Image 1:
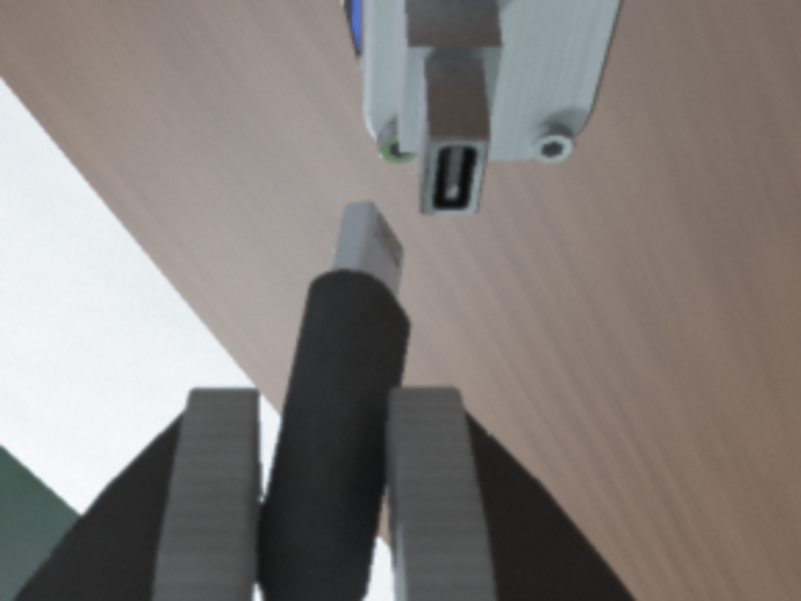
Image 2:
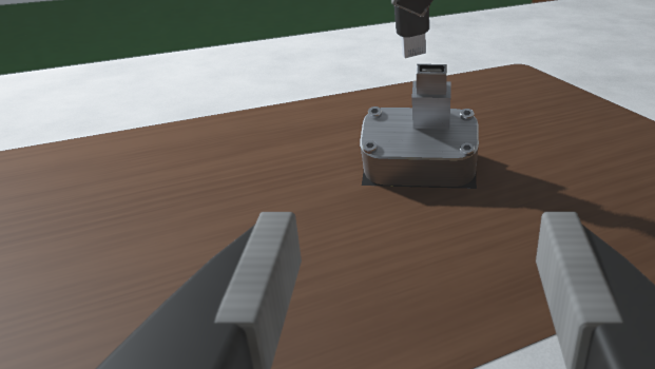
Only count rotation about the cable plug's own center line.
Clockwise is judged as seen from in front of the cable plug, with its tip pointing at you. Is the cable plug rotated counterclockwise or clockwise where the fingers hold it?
clockwise
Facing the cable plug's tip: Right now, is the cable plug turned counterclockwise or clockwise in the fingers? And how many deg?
clockwise, 26 degrees
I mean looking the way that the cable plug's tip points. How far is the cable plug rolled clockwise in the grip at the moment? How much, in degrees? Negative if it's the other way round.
-26
